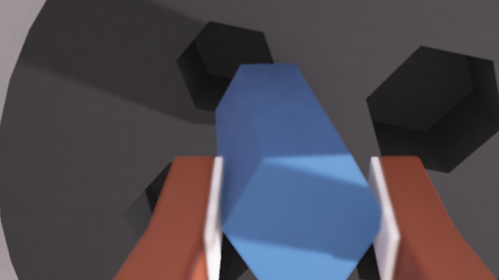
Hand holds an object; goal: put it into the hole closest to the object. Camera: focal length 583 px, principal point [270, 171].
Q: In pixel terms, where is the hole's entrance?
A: [228, 71]

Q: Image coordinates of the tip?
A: [268, 109]

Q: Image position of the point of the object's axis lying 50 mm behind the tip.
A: [288, 171]

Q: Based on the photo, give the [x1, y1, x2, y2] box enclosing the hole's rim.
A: [178, 22, 278, 116]

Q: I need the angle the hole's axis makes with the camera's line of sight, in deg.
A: 19°

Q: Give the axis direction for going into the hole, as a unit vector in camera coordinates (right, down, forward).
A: [0.02, -0.47, 0.88]

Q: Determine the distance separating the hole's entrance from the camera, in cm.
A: 19.1 cm

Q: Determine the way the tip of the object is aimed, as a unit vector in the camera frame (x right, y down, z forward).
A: [-0.10, -0.40, 0.91]

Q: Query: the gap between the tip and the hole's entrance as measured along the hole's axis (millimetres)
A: 8.2 mm

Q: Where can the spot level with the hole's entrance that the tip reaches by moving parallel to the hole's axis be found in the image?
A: [268, 99]

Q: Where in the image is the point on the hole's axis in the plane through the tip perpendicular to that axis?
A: [226, 79]

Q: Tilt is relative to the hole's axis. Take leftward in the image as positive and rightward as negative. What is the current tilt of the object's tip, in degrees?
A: 6°

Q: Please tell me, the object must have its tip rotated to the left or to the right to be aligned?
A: To the right.

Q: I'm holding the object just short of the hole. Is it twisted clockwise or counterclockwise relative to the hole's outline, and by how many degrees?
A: Counterclockwise, 11 degrees.

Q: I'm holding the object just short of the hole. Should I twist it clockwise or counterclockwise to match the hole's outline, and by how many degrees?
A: Clockwise, 11 degrees.

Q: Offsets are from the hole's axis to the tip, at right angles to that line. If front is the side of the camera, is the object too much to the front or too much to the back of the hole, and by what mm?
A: Too much to the back, 7.6 mm.

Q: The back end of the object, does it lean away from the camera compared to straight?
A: No

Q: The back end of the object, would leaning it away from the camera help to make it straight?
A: Yes

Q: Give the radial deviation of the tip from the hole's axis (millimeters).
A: 16.1 mm
